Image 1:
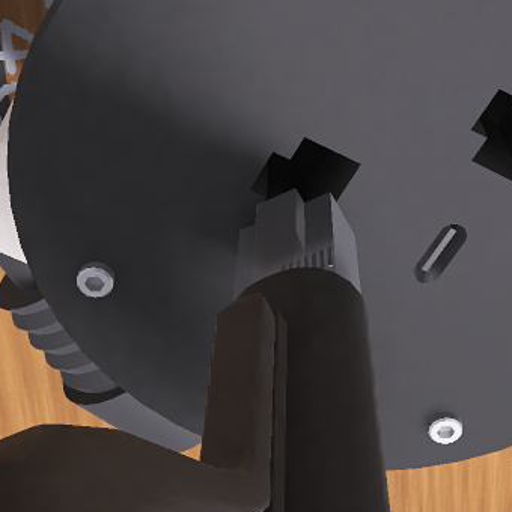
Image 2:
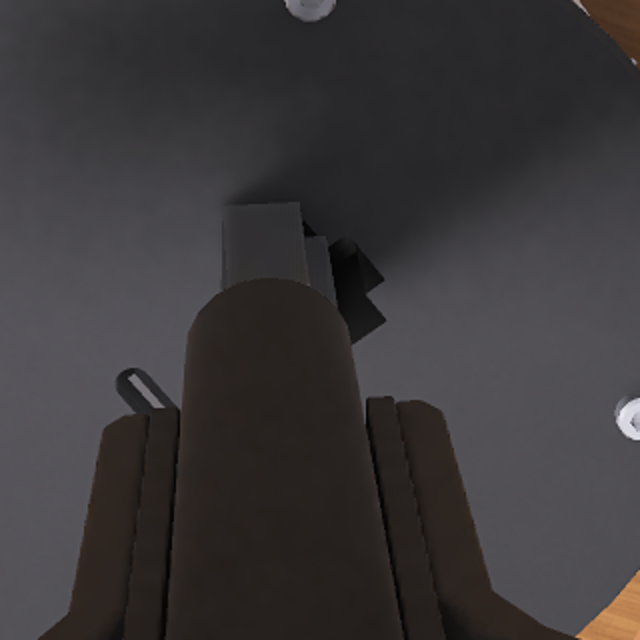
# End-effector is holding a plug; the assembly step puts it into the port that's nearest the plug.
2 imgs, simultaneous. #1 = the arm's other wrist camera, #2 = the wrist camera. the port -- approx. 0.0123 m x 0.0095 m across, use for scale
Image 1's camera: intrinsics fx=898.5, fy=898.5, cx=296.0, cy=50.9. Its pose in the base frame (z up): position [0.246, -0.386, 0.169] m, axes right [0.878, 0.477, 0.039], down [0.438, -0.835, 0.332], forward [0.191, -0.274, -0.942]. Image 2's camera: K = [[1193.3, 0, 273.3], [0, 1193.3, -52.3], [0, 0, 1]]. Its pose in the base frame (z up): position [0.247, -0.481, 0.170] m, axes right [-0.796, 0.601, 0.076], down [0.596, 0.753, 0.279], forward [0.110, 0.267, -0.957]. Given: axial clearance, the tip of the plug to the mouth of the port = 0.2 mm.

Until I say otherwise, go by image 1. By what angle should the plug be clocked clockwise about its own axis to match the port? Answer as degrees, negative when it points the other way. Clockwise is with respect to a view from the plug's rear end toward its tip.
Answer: -35
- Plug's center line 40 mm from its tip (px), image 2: [282, 614]
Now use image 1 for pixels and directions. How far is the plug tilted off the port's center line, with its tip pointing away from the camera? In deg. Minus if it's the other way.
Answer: 0
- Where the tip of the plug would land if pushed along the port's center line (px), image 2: [263, 263]
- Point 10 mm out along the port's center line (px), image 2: [321, 357]
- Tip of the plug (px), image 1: [297, 231]
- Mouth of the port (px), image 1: [306, 192]
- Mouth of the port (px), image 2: [313, 294]
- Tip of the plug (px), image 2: [263, 264]
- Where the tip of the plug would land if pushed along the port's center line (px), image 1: [297, 230]
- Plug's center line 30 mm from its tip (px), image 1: [298, 433]
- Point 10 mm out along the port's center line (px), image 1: [307, 243]
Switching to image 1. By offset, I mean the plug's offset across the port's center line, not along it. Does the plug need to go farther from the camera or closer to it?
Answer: Closer to the camera, by 5.2 mm.
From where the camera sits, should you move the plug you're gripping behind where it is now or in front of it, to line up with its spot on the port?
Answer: In front
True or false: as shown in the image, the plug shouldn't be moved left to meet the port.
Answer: True
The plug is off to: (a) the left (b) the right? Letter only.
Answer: a
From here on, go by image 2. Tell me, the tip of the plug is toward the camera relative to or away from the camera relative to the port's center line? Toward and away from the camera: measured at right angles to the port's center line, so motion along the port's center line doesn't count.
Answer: Toward
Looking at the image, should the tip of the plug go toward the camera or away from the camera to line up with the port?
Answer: Away
